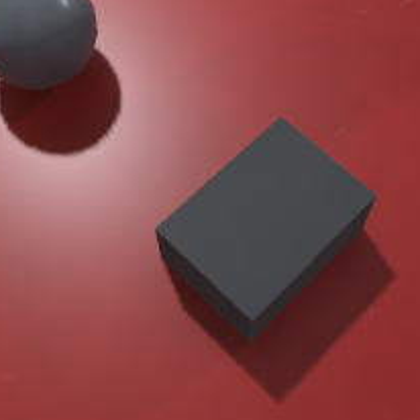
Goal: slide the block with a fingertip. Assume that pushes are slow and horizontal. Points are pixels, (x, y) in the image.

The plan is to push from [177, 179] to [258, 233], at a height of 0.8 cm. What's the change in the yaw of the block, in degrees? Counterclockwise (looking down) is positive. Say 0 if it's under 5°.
0
